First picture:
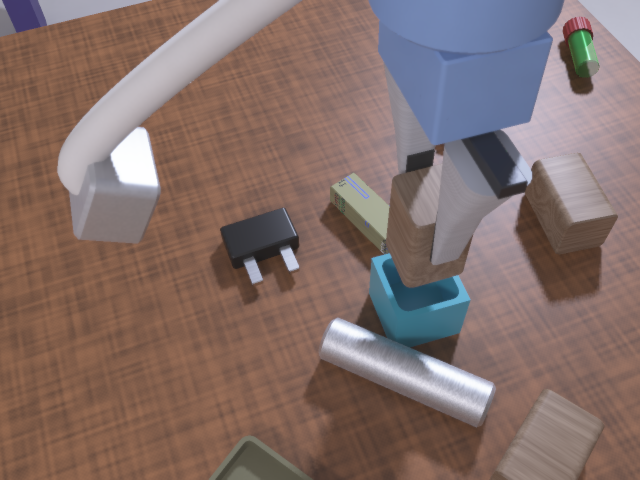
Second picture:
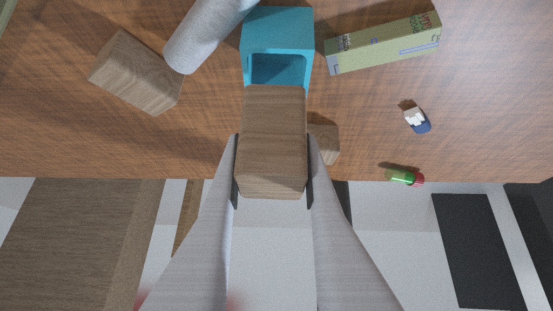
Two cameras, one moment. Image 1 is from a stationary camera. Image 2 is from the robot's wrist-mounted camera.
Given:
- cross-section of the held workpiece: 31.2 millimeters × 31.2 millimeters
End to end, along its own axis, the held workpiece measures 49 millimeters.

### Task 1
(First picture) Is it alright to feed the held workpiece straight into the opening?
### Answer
Yes. It's lined up and straight, so guide it straight in.
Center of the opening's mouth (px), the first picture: [420, 278]
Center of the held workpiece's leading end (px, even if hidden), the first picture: [423, 256]
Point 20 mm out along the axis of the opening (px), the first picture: [424, 256]
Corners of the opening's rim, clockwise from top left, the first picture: [379, 261], [437, 245], [462, 296], [401, 313]
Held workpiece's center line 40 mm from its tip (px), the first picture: [433, 206]
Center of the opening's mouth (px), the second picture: [276, 76]
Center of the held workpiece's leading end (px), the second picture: [275, 103]
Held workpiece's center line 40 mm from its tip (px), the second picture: [271, 170]
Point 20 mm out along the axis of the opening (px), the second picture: [275, 103]
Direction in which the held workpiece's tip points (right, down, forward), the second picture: [0.04, -0.88, 0.48]
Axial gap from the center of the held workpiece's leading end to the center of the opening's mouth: 21 mm
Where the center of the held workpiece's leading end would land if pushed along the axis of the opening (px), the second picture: [276, 75]
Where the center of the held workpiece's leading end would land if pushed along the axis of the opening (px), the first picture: [419, 278]
